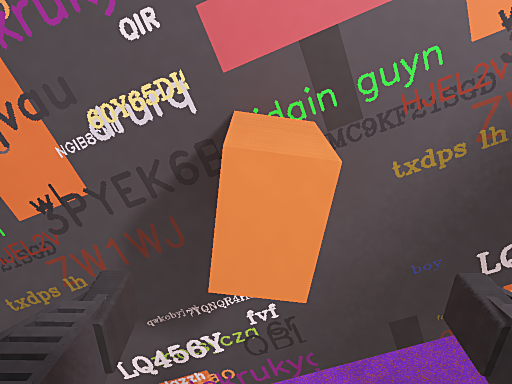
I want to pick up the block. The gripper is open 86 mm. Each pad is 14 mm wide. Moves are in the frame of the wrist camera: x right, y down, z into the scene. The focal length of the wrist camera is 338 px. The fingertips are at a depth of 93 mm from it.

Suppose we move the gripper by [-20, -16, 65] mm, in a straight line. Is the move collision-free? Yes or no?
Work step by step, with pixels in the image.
Path of the gripper's tip: [291, 295] to [234, 219]
Height above the table: 102 mm to 36 mm
Nothing is in the way.
Answer: Yes

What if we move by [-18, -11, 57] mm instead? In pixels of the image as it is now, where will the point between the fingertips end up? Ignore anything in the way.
[238, 232]

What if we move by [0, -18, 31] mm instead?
[282, 219]

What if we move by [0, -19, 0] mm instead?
[291, 227]

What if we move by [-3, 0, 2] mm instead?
[281, 293]

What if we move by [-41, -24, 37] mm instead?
[176, 204]
